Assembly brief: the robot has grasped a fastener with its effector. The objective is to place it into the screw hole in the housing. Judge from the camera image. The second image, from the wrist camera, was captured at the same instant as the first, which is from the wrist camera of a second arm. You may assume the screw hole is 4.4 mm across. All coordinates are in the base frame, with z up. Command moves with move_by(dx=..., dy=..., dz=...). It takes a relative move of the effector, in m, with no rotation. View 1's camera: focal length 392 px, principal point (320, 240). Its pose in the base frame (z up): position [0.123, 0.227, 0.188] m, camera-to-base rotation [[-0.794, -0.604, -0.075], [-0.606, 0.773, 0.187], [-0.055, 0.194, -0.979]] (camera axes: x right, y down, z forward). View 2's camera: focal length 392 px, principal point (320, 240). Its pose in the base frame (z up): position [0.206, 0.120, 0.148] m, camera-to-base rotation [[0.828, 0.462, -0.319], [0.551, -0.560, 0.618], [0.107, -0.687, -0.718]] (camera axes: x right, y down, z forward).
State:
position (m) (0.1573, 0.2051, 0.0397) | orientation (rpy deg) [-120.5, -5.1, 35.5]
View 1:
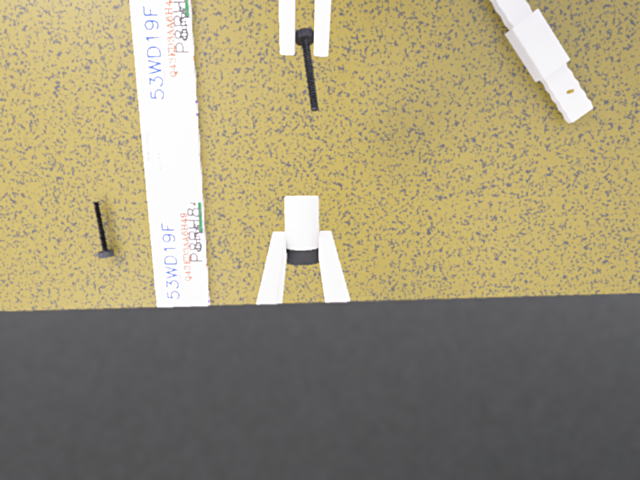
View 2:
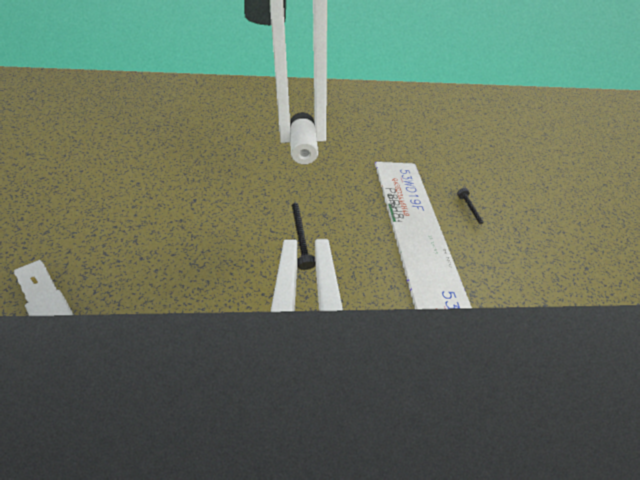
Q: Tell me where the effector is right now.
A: (0.1573, 0.2051, 0.0397)
